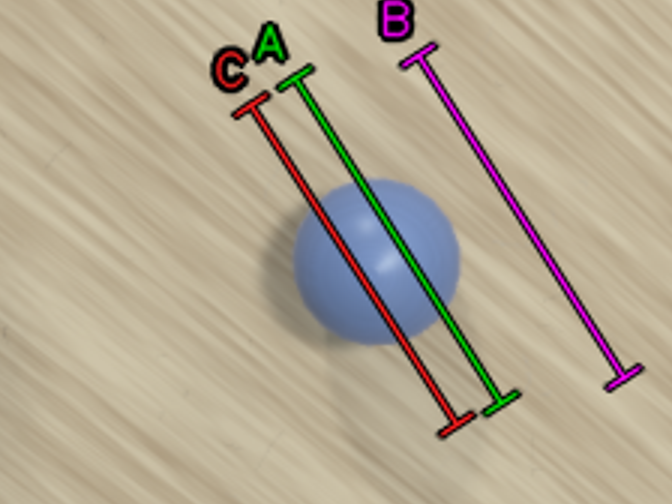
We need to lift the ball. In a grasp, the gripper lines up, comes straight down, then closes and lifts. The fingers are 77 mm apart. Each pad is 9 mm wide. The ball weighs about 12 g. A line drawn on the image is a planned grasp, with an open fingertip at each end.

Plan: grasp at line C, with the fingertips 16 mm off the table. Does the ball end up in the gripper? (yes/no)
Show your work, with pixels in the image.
Open fingertips: [251, 105] and [456, 424]
Way in: clear.
The fingers overlap it by 17 mm from their tips.
Width at the pads: 33 mm
Once gripped, the pads press on it head-on.
Weight: about 12 g
Center of mass: [377, 262], 4 mm horizontally from the middle of where it's gripped
The pads can hold that.
Answer: yes
